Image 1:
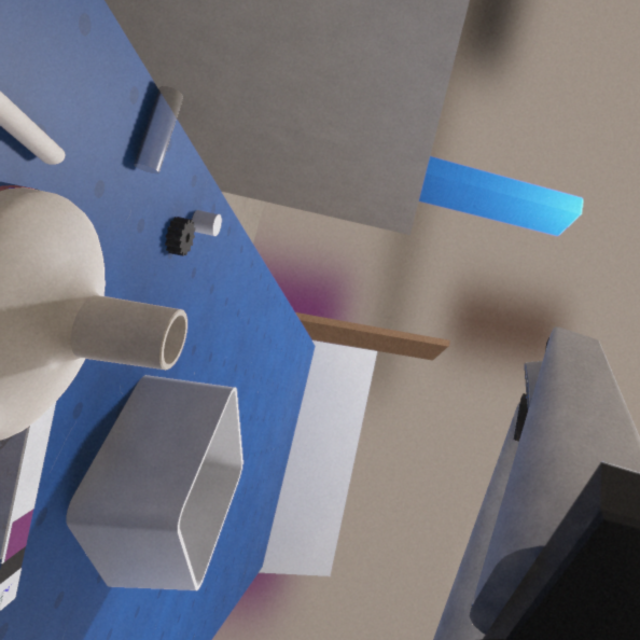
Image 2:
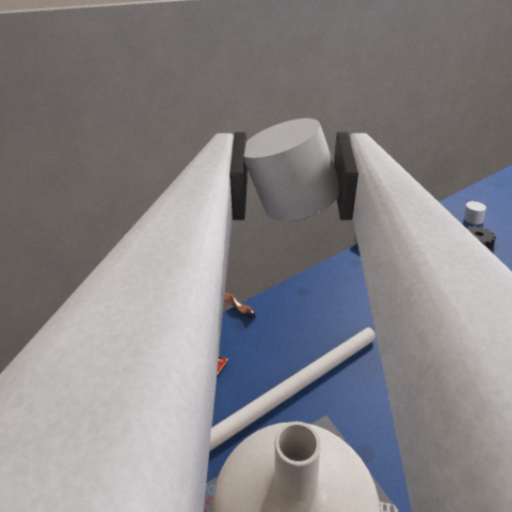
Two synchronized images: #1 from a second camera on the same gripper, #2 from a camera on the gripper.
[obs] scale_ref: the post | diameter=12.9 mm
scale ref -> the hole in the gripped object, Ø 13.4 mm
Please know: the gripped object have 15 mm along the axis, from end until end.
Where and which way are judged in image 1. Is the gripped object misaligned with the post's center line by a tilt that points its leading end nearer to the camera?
no
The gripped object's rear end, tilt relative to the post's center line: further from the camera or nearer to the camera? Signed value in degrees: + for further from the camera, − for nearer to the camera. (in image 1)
-14
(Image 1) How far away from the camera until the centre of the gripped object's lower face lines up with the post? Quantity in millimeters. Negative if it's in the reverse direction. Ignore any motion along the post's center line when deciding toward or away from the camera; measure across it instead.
1.1
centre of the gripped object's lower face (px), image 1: [527, 395]
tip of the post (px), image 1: [175, 339]
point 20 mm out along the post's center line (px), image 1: [278, 355]
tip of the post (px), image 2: [297, 442]
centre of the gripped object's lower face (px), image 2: [303, 199]
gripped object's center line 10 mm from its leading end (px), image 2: [287, 157]
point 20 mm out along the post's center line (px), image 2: [299, 391]
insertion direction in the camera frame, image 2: [0.00, 0.92, 0.40]
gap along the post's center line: 77.7 mm
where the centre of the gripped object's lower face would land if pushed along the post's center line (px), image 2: [295, 445]
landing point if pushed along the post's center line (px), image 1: [173, 340]
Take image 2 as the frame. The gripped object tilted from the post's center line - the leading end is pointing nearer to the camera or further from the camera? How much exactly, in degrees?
0°
